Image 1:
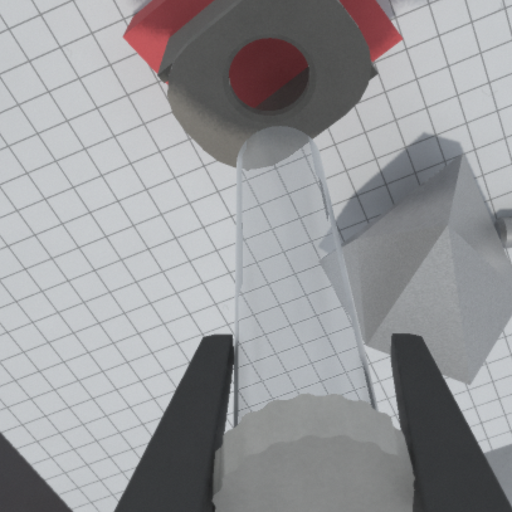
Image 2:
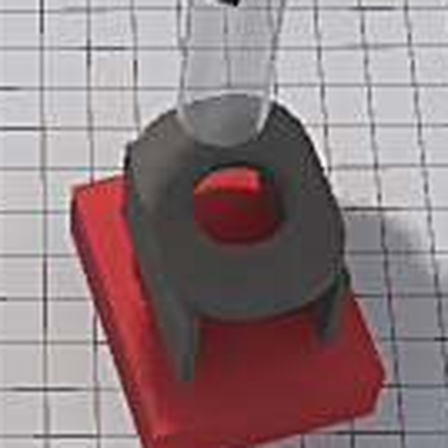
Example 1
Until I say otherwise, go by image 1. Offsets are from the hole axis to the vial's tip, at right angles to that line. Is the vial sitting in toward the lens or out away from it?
out
